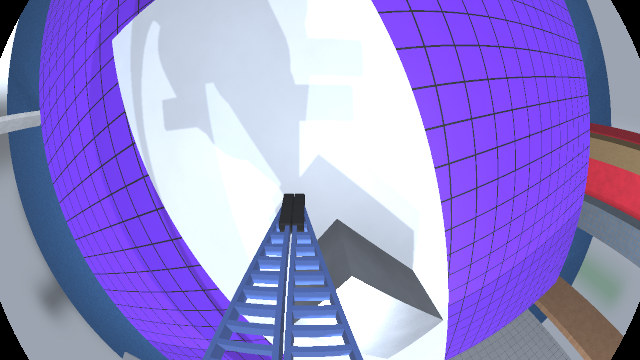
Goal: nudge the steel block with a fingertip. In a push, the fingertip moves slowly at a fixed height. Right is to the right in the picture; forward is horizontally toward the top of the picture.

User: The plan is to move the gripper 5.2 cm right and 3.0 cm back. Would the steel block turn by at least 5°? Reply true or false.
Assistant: true

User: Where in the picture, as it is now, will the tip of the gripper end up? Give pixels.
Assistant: (367, 234)

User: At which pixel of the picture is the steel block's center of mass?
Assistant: (365, 296)

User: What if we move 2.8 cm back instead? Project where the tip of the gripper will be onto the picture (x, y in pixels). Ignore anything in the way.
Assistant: (296, 234)

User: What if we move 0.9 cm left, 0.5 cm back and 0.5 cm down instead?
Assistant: (282, 202)
